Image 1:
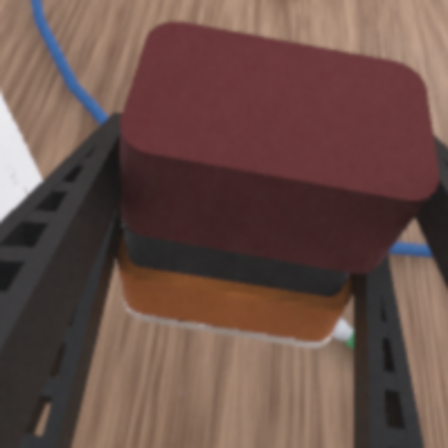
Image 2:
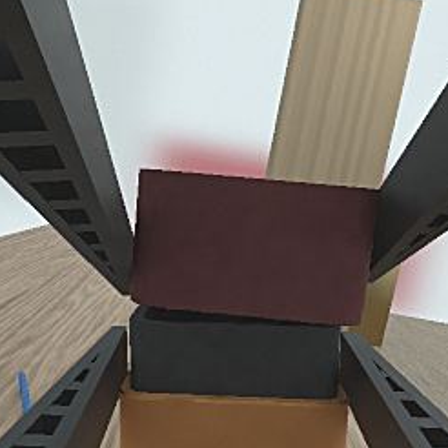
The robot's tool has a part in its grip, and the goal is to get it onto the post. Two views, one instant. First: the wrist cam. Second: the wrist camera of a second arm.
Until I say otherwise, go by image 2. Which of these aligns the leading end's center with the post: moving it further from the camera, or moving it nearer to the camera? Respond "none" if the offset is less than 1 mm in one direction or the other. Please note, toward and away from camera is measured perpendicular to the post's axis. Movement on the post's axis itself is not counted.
none

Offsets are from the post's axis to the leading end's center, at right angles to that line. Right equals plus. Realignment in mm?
-2.5 mm

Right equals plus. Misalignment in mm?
2.5 mm

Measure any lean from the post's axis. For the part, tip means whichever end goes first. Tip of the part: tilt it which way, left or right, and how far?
4° to the right

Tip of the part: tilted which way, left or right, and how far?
4° to the left

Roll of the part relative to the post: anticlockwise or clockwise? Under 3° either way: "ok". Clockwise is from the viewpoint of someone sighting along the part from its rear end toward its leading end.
ok

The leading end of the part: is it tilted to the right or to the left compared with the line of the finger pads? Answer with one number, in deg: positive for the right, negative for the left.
-8

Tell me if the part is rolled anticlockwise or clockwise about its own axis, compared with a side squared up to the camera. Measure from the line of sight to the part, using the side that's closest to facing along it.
Anticlockwise

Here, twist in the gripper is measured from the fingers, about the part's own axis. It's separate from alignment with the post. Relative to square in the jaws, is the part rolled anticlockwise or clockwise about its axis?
Clockwise

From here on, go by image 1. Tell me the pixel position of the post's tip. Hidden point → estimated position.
(245, 192)

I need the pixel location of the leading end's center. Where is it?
(256, 187)

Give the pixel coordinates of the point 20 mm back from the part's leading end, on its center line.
(271, 141)

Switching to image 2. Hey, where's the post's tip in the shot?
(233, 310)

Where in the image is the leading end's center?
(242, 300)

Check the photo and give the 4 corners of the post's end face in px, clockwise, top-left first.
(145, 295), (323, 300), (345, 328), (126, 321)

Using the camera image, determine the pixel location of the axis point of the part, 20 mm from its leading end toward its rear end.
(249, 231)

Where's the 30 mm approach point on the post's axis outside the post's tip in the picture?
(236, 205)

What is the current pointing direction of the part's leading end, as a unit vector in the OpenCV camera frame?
[-0.09, 0.99, 0.13]

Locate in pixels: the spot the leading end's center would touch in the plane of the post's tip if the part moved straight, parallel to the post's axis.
(242, 310)

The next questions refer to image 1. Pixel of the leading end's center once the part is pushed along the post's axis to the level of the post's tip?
(255, 192)

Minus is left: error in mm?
2.5 mm
